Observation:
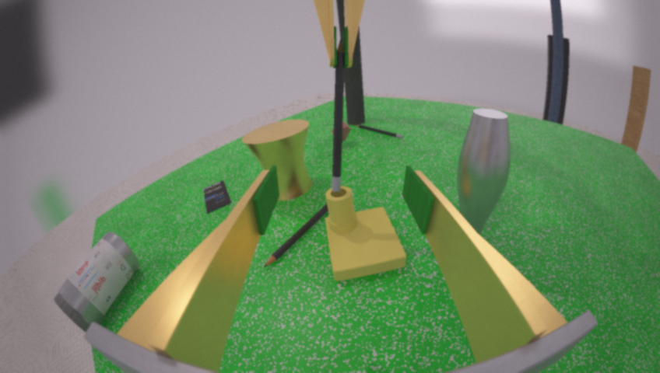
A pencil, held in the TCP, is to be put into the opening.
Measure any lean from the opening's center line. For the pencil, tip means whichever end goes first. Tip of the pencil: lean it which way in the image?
Right

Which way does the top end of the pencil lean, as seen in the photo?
Right

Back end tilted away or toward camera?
away

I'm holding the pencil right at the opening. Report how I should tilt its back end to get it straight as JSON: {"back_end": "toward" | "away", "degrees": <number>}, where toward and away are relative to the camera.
{"back_end": "toward", "degrees": 17}
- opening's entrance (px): [338, 192]
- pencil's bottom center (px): [336, 191]
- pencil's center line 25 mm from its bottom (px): [337, 164]
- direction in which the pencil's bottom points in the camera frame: [-0.03, 0.97, 0.24]
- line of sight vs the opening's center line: 57 degrees
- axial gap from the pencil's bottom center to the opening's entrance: 2.6 mm
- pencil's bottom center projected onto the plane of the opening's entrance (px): [336, 193]
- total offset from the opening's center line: 2.3 mm
